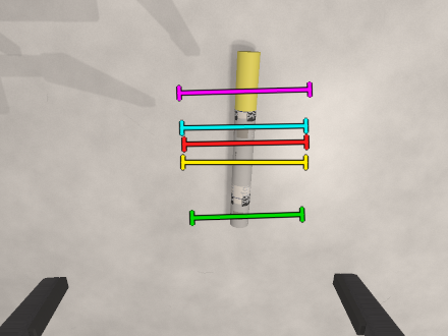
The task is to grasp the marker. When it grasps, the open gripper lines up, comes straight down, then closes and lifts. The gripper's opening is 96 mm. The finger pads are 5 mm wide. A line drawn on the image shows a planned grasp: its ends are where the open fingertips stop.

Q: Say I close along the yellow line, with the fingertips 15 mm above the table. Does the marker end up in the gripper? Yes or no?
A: No
